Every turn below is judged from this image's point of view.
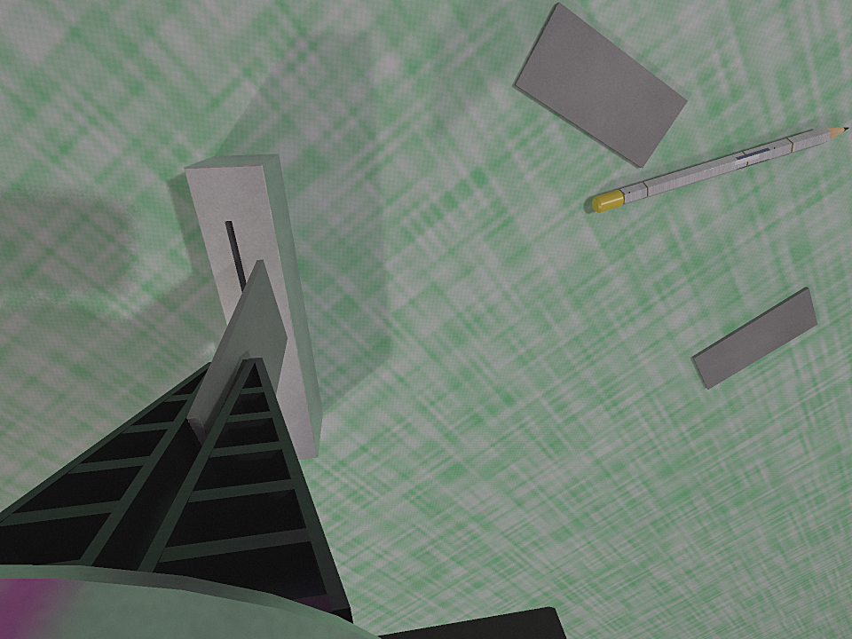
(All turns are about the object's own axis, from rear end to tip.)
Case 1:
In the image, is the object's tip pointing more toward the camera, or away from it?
Away

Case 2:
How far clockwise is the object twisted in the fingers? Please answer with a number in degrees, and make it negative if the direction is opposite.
-4
